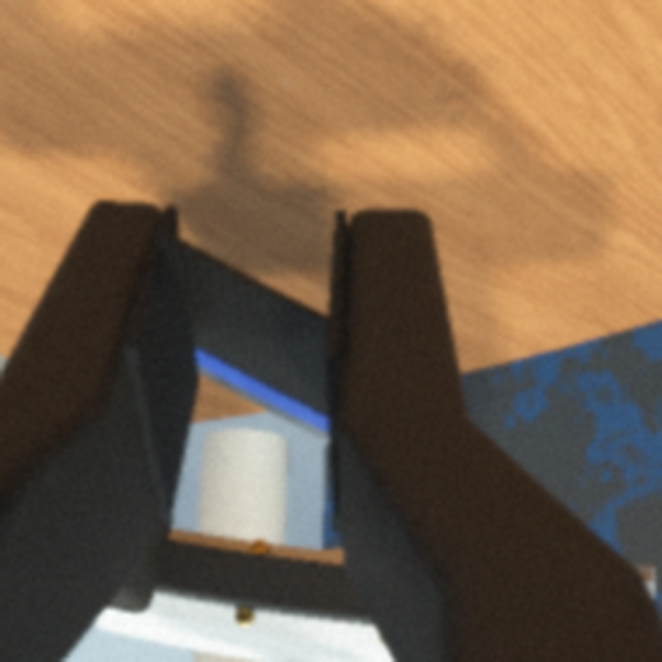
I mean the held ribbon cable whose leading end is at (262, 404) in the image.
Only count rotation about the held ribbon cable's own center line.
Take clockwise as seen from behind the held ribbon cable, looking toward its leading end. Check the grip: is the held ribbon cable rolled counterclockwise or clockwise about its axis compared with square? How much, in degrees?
27 degrees clockwise
